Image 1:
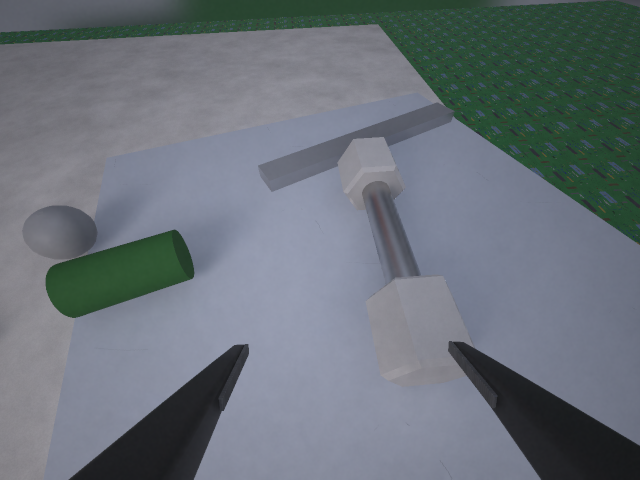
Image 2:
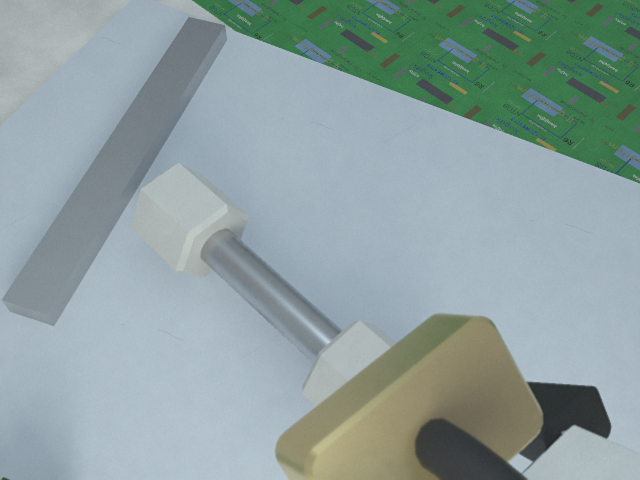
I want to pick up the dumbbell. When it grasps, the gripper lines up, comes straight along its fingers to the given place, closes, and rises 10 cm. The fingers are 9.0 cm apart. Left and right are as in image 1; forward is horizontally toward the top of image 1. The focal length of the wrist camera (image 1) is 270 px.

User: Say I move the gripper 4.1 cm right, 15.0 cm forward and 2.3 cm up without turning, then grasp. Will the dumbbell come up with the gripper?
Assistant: No
